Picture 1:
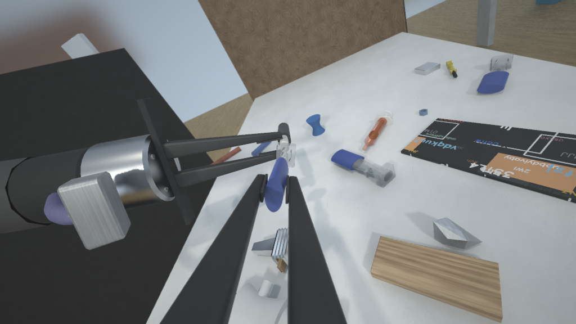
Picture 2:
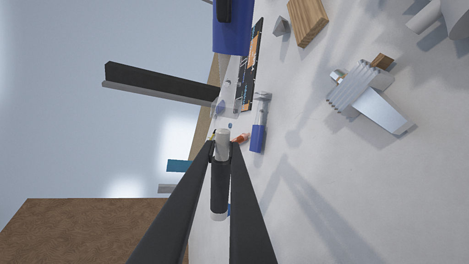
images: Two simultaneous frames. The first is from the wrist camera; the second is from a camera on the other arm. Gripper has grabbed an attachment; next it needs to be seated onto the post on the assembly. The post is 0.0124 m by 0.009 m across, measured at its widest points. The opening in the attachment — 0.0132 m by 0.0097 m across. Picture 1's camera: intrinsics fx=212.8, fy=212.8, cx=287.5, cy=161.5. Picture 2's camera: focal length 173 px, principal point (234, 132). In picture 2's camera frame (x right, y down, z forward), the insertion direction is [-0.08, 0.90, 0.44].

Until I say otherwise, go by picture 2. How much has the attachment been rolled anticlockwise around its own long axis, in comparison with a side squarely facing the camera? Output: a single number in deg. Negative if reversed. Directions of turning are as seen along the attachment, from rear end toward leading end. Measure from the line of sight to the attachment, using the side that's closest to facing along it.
-14

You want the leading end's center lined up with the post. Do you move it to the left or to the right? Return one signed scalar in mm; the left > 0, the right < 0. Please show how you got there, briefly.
Leading end at (226, 112), post at (223, 130)
Gap along the axis ≈ 15.2 mm
Pushed straight on, it lands at (225, 129)
Its miss has a component of 2.5 px to the right
Scale that way ≈ 1.21 px/mm
Offset = 2.5 / 1.21 = 2.1 mm
Answer: +2.1

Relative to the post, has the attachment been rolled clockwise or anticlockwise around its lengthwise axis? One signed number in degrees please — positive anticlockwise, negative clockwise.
-13

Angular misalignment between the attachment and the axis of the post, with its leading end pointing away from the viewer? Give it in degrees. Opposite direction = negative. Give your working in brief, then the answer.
If it were straight, the attachment would be seen about 70° from end-on
It's seen about 63° from end-on
Its rear end leans 70 - 63 = 7° toward the viewer, so its leading end points away from the viewer
Answer: +7

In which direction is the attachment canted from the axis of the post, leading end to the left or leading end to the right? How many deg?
0°

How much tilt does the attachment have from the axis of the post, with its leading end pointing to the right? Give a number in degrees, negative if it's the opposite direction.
0
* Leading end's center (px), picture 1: (286, 153)
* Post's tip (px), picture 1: (284, 147)
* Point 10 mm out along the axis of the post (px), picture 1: (284, 149)
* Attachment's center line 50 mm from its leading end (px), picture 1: (279, 175)
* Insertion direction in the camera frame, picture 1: [-0.03, -0.35, 0.94]
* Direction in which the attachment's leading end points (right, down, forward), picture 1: [0.09, -0.37, 0.93]
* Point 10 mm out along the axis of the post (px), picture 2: (223, 119)
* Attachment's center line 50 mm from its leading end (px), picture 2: (231, 41)
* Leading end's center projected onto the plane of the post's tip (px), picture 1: (286, 148)
